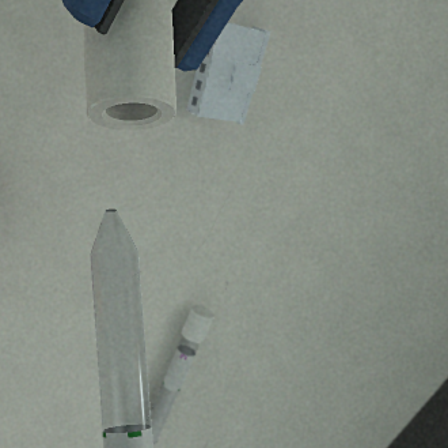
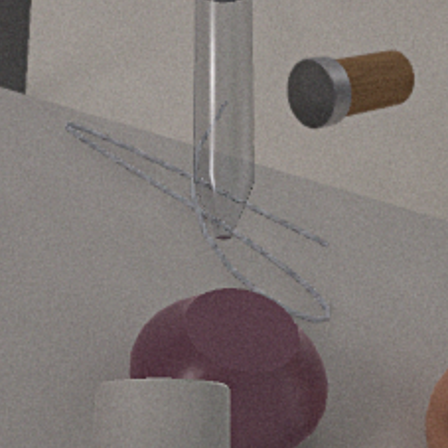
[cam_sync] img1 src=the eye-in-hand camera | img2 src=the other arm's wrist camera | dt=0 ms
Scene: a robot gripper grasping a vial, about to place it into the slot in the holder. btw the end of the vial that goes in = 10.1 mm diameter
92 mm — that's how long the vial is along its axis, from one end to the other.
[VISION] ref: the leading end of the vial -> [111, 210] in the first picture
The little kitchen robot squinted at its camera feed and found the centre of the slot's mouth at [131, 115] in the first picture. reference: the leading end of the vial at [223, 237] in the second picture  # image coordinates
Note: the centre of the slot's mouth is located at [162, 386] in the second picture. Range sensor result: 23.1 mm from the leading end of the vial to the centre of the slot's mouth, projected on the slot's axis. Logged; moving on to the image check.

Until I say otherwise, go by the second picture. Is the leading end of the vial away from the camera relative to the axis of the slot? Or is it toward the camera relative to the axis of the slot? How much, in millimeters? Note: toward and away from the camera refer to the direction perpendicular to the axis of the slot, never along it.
toward, 2.1 mm

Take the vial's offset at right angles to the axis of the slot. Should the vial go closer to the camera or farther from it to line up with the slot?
Farther

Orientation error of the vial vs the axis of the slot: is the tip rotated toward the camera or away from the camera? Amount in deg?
away, 2.4°

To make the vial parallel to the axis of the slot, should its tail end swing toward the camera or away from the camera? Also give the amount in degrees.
away, 2.4°
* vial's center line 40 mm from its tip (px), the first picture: [125, 402]
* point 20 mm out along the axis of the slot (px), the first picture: [136, 203]
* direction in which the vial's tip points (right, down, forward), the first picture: [-0.08, -1.00, 0.05]
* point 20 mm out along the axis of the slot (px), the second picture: [165, 259]
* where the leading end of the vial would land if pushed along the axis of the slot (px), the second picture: [224, 384]
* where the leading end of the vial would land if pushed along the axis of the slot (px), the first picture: [106, 101]
